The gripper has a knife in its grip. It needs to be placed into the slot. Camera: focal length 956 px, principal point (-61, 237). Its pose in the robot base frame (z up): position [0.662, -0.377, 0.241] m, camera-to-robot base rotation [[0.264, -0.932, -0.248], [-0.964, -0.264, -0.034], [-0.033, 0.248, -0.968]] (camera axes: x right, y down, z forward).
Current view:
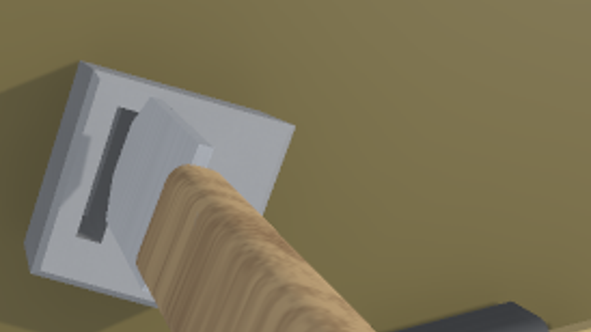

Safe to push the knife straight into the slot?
No. Swing the knife's tail end 3° to the left and 6° toward the top of the picture, pivoting on its tip. Move the knife 1.9 mm to the left and 6.3 mm toward the bottom of the picture. Then guide it straight in.
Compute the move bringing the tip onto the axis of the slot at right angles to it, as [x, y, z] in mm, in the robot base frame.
[-6.6, 0.1, 0.0]
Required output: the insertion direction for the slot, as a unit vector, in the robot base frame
[0.00, 0.00, -1.00]
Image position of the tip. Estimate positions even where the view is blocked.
(125, 149)
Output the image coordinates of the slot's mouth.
(109, 176)
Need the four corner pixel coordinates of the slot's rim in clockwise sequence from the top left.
(117, 106), (143, 113), (101, 243), (75, 236)
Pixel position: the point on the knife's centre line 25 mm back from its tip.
(154, 190)
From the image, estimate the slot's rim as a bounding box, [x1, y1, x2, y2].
[75, 106, 143, 243]
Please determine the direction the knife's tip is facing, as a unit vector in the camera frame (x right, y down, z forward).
[-0.01, -0.35, 0.94]
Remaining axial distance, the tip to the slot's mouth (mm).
Can't tell exactly from nearly end-on: probably 4 to 24 mm. A look from the side would settle it.
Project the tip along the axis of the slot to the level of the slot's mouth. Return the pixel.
(120, 144)
